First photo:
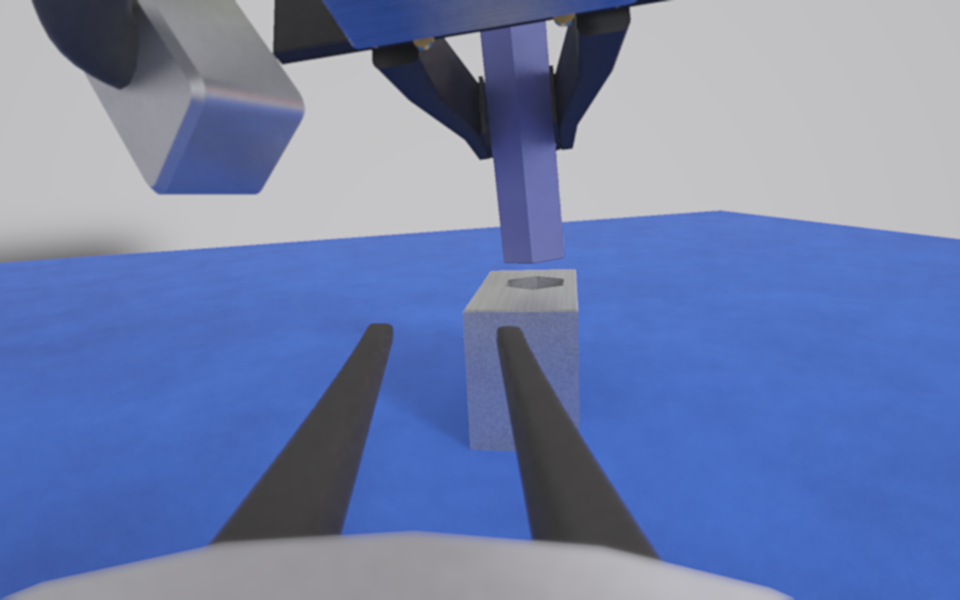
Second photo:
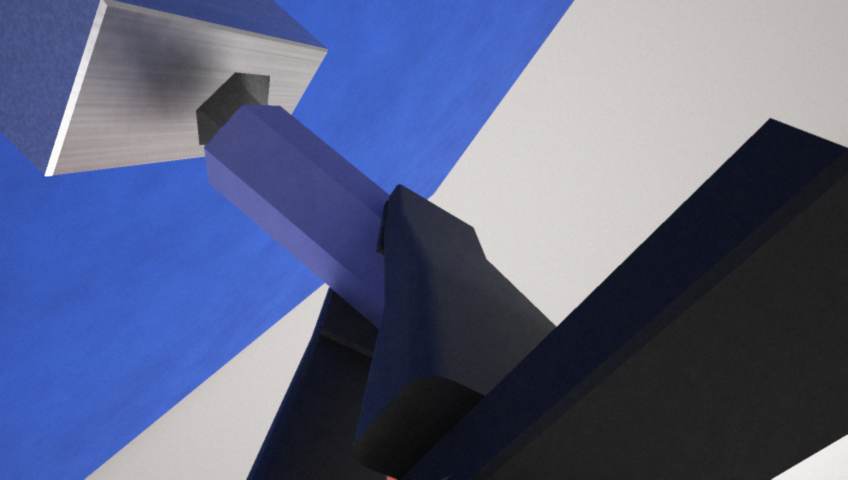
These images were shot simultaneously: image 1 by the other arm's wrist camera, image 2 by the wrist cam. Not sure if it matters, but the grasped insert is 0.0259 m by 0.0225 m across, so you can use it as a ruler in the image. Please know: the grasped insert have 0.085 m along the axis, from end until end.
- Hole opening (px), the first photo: (534, 282)
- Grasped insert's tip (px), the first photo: (534, 258)
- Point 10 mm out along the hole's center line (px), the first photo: (534, 257)
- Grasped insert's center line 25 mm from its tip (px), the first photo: (528, 192)
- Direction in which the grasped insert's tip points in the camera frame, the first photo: [0.12, 0.97, 0.22]
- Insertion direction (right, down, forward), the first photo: [0.05, 0.97, 0.23]
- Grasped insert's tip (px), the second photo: (242, 142)
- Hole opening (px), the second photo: (235, 110)
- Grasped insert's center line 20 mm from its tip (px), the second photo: (302, 192)
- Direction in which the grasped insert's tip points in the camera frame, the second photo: [-0.77, -0.63, 0.10]
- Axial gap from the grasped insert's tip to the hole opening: 11 mm
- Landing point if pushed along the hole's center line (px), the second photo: (211, 112)
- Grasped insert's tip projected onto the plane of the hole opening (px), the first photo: (535, 286)
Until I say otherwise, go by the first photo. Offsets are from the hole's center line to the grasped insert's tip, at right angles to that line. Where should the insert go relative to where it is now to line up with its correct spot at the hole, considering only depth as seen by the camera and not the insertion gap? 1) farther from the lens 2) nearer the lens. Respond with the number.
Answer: 1
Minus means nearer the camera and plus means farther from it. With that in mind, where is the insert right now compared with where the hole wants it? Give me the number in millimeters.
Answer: -8 mm
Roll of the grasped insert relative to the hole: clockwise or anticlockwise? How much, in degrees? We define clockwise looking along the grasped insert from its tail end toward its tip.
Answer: 0°
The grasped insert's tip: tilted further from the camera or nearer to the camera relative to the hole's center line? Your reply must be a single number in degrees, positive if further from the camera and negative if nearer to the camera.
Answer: 0
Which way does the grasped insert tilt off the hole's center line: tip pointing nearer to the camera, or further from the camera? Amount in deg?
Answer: 0°
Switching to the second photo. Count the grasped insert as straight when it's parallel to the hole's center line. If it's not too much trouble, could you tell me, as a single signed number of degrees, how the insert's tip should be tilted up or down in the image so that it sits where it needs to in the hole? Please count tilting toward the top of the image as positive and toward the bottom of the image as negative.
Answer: +3°
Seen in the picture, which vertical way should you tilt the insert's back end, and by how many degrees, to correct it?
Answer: Down, 3°
